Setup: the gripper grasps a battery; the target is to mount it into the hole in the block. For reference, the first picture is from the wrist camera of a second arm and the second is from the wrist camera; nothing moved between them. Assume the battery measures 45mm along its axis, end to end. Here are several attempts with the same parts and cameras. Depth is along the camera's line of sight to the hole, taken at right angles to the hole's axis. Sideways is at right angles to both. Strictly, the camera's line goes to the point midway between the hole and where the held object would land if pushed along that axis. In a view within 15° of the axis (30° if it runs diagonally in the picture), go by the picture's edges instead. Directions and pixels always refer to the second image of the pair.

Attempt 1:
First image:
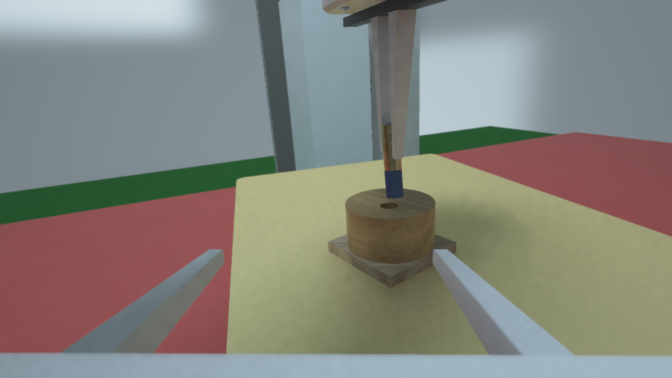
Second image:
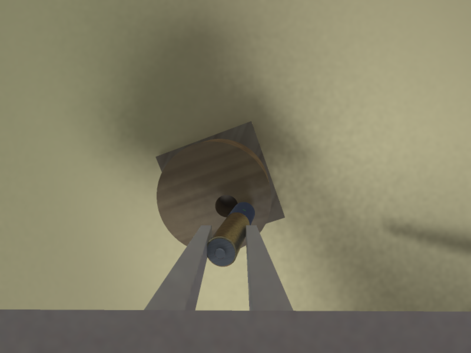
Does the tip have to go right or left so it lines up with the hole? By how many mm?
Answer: Left, 9.1 mm
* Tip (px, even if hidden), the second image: [244, 212]
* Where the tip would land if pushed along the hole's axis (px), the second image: [244, 207]

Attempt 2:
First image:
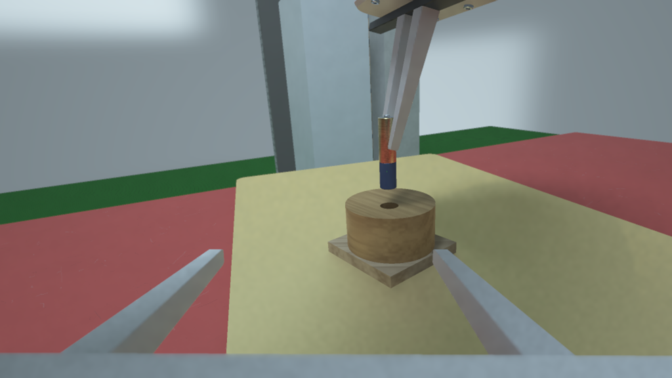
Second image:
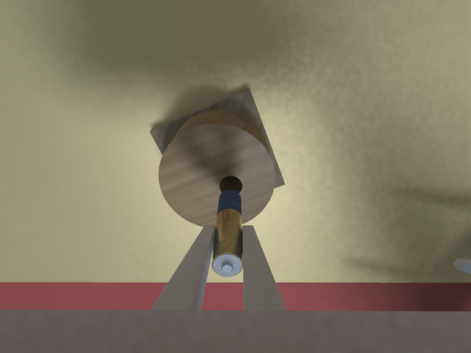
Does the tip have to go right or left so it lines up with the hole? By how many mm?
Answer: Right, 0.1 mm
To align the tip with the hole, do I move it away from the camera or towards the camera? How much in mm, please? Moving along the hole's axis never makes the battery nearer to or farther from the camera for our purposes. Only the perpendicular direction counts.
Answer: Towards, 0.4 mm
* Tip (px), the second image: [230, 199]
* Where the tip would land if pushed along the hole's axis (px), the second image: [230, 187]

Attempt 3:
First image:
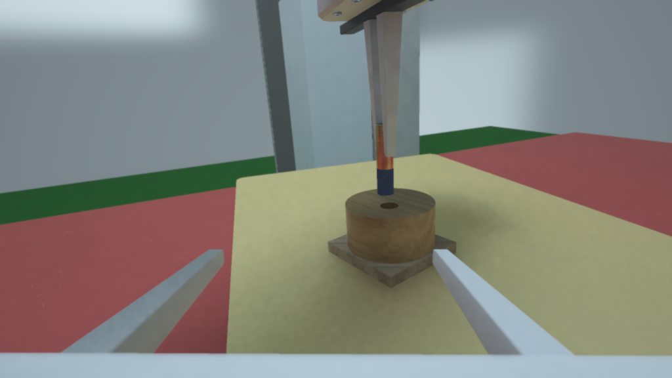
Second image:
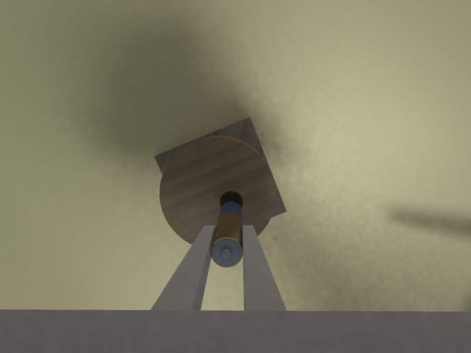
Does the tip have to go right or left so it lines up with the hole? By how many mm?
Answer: Left, 0.3 mm
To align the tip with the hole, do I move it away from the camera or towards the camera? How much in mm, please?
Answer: Towards, 2.3 mm
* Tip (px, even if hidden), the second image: [230, 211]
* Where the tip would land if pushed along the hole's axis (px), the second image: [231, 206]

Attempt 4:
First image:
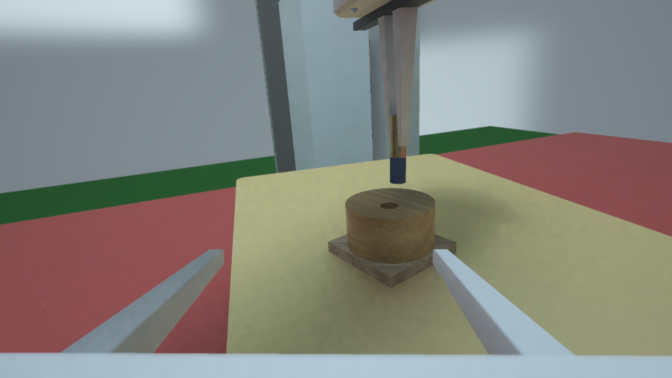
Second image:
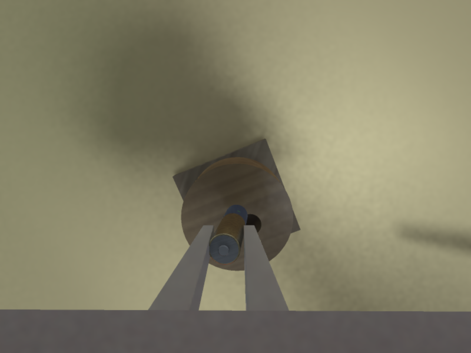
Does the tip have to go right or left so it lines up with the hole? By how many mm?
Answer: Right, 6.6 mm
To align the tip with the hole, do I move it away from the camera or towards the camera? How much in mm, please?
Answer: Away, 9.5 mm
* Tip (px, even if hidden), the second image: [236, 215]
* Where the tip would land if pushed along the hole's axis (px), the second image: [236, 207]

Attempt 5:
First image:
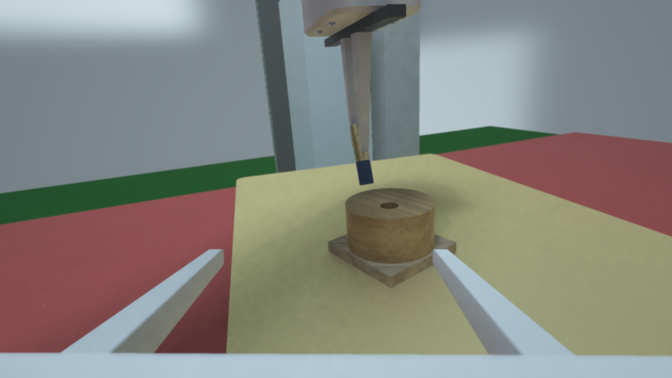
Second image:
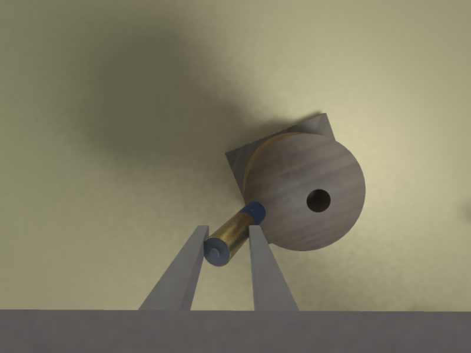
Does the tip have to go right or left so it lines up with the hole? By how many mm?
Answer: Right, 28.8 mm
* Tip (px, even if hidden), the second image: [255, 212]
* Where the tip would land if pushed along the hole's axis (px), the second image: [254, 208]
